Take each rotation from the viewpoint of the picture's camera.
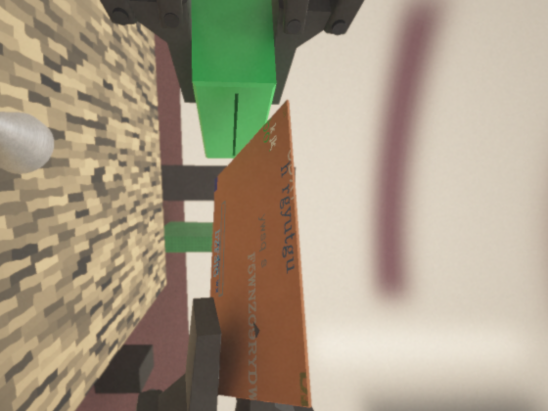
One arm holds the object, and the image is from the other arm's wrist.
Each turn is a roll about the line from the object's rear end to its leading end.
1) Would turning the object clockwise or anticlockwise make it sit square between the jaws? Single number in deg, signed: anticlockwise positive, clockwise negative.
18.1
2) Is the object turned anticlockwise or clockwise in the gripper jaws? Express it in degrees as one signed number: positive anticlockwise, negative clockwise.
-18.1
